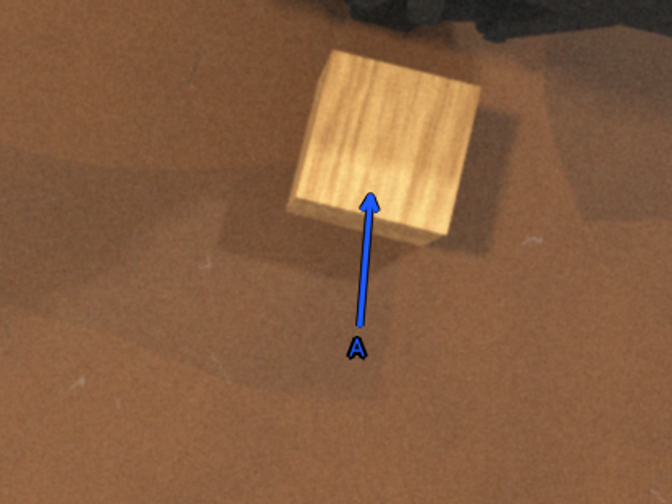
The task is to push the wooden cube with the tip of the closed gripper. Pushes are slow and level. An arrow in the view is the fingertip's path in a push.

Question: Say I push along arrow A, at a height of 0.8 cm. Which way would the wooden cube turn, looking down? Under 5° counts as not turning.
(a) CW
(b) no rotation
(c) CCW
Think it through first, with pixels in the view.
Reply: The push goes from (359, 324) to (370, 196).
In the view, it goes mostly up.
The center of mass is at (379, 152). Projected to the push's height, it's at (375, 156).
The push's line passes through the center of mass.
Pushing up, through the center of mass, slides it with almost no turn.
Answer: b
